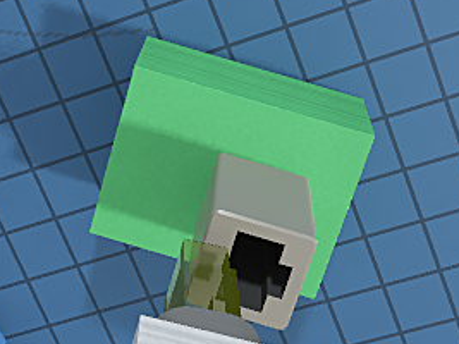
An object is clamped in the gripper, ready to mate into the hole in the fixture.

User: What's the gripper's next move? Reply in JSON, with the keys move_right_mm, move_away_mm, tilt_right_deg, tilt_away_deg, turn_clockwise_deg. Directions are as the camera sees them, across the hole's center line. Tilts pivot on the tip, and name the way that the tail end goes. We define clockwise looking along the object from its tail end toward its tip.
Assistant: {"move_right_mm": 8.0, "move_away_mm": 0.6, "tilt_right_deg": -6, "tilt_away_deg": -2, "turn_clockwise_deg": 0}
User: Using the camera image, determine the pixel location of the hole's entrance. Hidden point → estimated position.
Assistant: (249, 272)
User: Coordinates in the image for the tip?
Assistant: (195, 274)
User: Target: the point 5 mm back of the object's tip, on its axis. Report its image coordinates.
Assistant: (196, 299)
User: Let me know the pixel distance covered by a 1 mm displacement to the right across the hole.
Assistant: 6.7
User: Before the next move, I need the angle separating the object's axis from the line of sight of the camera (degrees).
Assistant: 39 degrees
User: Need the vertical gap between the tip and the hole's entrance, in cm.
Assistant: 0.26 cm
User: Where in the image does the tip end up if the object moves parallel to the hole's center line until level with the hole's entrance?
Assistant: (196, 263)
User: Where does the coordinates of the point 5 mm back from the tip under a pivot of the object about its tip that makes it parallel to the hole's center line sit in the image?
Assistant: (192, 297)
